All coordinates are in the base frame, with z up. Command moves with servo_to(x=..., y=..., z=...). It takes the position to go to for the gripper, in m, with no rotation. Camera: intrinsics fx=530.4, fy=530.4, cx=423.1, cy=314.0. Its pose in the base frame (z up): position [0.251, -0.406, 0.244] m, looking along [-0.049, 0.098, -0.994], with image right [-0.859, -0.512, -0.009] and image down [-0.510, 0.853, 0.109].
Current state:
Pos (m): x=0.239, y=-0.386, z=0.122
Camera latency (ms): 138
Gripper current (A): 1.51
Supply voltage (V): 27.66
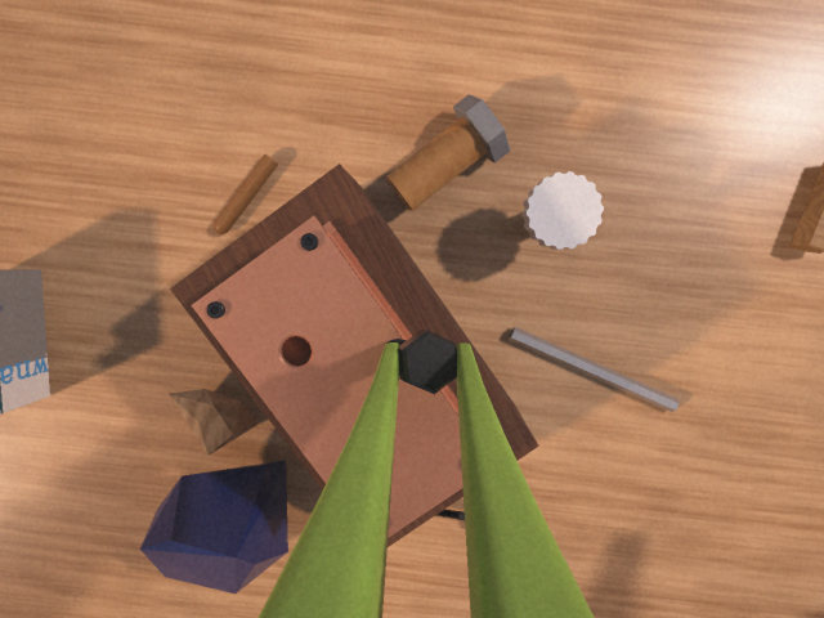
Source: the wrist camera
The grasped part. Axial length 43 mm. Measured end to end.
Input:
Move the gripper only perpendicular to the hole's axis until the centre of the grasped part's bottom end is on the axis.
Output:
servo_to(x=0.265, y=-0.370, z=0.122)
